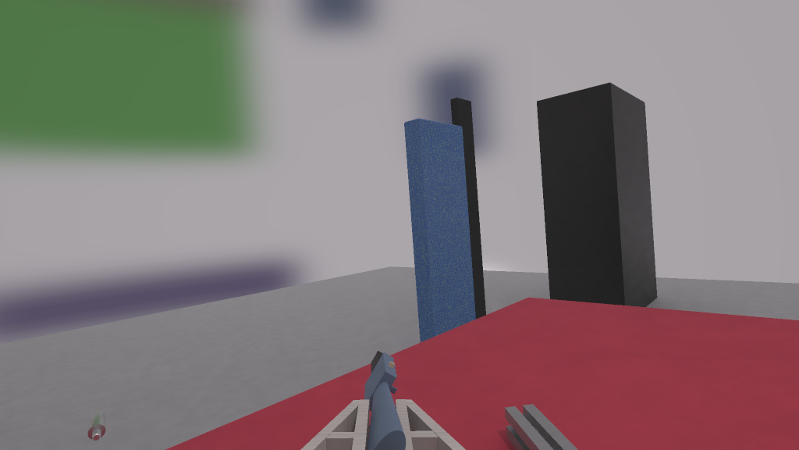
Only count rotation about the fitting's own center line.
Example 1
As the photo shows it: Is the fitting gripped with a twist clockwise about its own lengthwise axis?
Yes

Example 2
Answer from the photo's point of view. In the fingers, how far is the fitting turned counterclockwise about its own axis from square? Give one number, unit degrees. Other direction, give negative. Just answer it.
-31

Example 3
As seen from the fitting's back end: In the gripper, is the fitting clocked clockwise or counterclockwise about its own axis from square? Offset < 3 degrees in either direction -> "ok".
Clockwise
